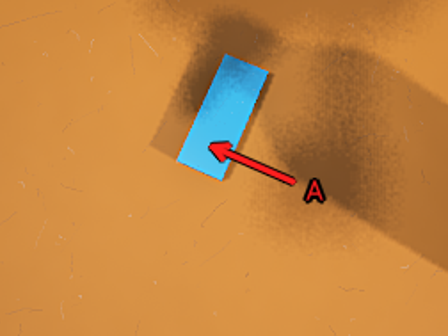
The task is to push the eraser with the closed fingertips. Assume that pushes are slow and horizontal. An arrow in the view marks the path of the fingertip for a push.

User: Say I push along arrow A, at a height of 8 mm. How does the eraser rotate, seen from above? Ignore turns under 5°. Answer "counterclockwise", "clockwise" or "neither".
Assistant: clockwise
